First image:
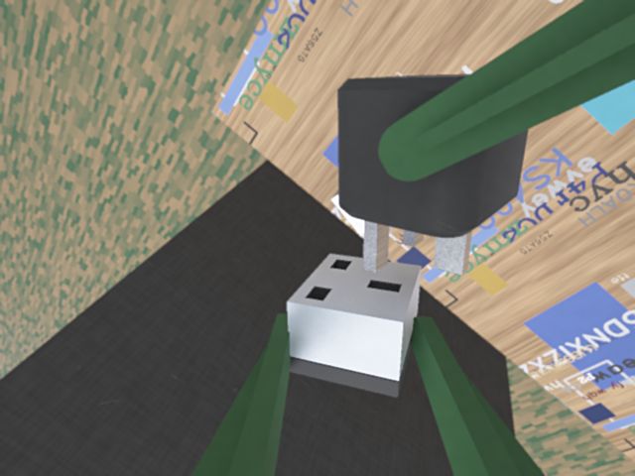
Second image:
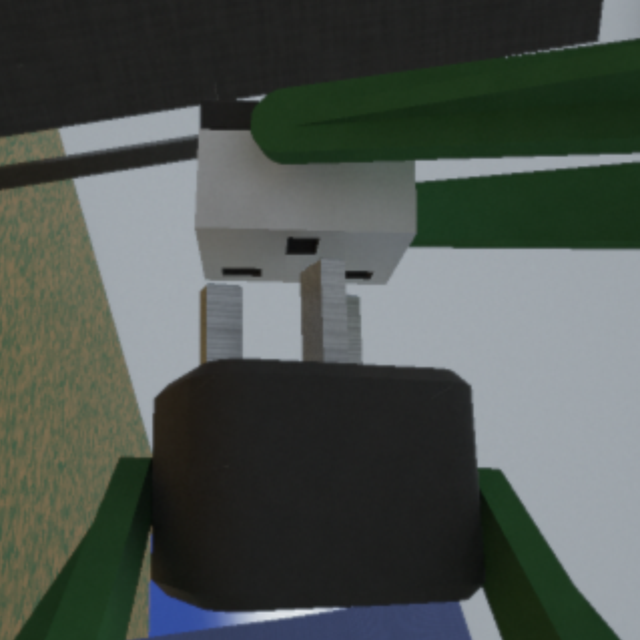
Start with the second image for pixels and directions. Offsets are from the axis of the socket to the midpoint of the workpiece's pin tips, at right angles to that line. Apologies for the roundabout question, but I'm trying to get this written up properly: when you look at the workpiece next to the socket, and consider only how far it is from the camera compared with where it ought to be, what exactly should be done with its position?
Move it farther from the camera
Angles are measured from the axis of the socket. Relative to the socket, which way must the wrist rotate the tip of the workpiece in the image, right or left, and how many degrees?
Right, 2 degrees
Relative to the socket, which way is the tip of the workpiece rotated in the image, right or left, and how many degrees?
Left, 2 degrees
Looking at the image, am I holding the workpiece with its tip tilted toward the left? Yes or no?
Yes
